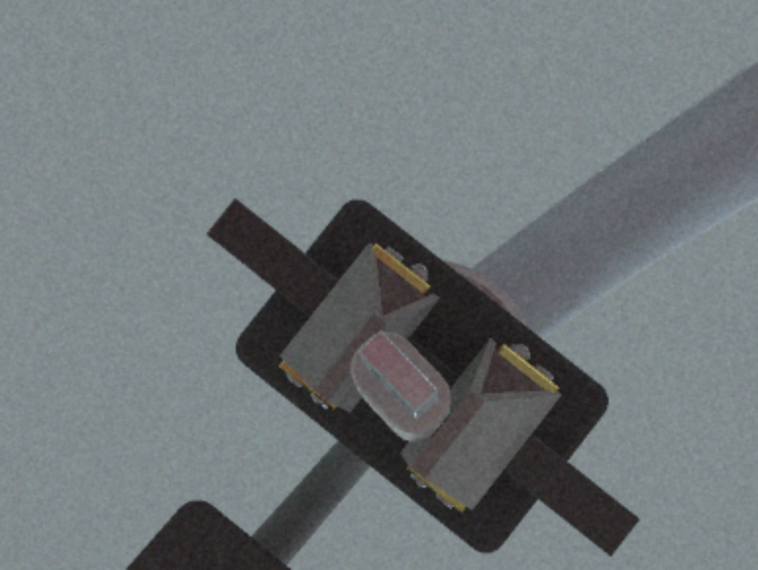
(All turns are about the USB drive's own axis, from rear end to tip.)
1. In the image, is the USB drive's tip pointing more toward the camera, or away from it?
Toward

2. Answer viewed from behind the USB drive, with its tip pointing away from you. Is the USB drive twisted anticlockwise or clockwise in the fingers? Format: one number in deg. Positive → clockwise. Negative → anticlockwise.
-8
